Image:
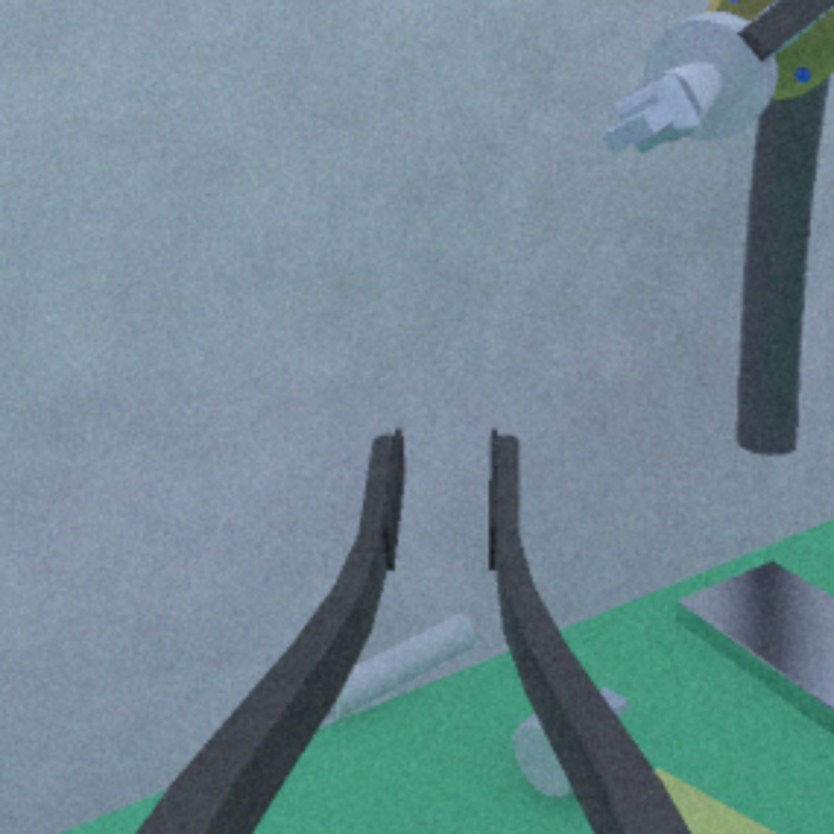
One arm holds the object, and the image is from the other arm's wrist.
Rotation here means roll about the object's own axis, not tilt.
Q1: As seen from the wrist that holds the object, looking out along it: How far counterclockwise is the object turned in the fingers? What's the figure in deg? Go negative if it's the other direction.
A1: 11
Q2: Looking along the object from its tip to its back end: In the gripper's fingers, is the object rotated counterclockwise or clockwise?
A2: clockwise
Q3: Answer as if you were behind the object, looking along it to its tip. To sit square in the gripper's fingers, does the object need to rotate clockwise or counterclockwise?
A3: clockwise
